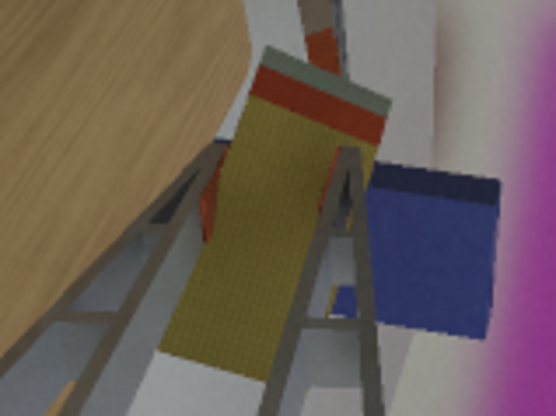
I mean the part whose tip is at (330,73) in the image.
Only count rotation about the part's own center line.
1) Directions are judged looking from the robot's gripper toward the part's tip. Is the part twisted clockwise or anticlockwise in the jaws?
clockwise
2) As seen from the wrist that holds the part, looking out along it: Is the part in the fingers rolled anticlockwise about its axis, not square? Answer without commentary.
no
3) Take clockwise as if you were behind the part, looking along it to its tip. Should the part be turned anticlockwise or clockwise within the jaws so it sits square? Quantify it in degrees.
anticlockwise, 29.0°
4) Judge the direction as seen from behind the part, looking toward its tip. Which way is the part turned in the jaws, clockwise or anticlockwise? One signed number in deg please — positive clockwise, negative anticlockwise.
+29.0
